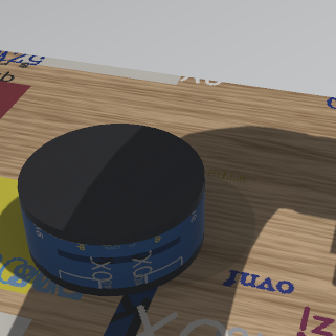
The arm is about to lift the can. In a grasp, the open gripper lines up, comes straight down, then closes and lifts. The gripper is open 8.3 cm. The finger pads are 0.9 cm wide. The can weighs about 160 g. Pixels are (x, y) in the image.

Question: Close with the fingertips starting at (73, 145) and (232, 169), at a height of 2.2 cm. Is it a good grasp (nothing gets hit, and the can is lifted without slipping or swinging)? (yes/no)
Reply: no
